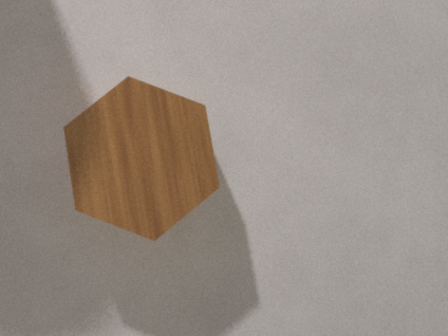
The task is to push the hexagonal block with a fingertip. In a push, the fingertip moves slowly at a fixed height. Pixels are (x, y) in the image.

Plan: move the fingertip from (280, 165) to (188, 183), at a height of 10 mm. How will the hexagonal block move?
It slides, and turns clockwise by about 20° (seen from above).
